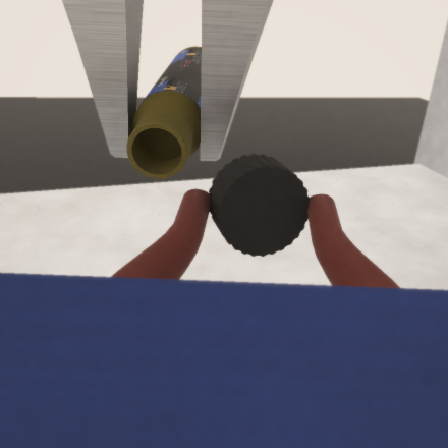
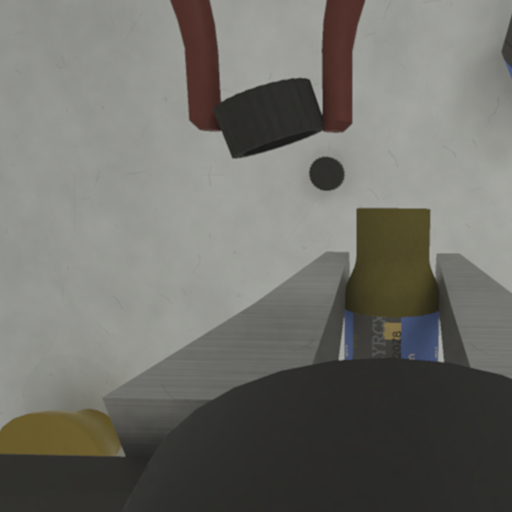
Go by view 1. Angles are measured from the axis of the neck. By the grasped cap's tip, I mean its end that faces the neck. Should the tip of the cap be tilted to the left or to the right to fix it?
The tip should be tilted to the right.
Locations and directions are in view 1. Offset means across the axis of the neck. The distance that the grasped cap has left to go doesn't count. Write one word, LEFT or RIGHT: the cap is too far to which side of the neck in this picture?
RIGHT
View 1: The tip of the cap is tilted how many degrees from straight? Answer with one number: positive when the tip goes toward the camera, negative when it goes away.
-11.2°
